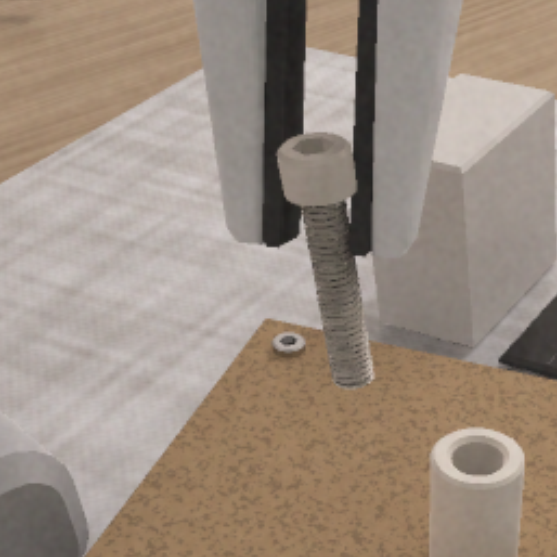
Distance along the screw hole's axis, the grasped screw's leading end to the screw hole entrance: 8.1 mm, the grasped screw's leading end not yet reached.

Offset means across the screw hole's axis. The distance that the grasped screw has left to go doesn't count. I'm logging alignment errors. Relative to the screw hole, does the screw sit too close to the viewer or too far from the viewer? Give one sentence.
It sits too far from the viewer.
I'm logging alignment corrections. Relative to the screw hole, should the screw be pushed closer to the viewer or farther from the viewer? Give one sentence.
It should be pushed closer to the viewer.
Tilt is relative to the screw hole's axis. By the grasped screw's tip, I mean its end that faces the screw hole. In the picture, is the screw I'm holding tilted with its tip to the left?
No
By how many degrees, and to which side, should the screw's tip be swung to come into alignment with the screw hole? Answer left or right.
7 degrees, left
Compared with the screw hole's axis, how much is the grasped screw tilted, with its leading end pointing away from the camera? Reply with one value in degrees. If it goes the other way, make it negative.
-3
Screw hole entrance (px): (478, 455)
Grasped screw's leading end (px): (353, 378)
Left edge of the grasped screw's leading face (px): (332, 380)
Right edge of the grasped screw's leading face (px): (374, 376)
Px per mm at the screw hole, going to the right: 10.1
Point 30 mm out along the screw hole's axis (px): (490, 179)
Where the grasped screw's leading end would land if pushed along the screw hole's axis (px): (356, 444)
